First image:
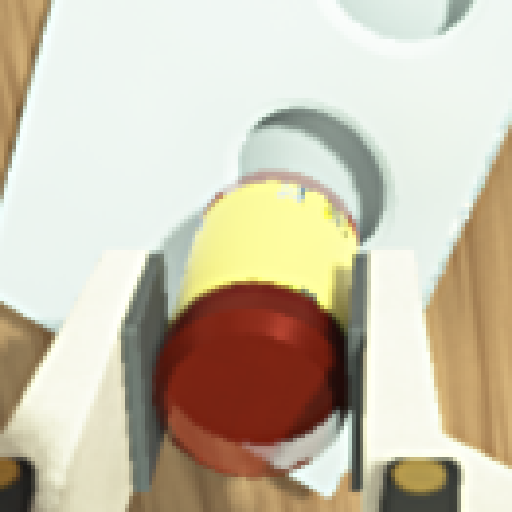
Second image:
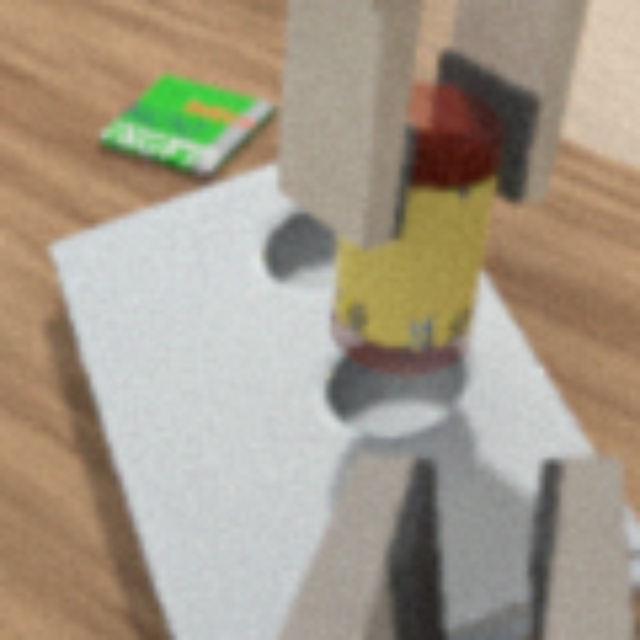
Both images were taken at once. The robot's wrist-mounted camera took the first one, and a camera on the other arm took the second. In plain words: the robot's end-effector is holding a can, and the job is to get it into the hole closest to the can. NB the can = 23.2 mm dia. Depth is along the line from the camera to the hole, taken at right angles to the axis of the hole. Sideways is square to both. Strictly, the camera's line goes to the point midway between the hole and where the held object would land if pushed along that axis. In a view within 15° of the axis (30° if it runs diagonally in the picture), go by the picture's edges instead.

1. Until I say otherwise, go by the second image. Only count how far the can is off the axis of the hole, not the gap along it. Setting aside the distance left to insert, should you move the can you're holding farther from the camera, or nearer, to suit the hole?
Farther

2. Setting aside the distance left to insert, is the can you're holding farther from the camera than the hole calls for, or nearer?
Nearer

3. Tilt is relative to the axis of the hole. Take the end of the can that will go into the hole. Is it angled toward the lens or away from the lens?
Toward the lens

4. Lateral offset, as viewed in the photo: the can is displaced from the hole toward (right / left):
Right

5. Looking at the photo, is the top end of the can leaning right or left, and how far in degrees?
Right, 18°
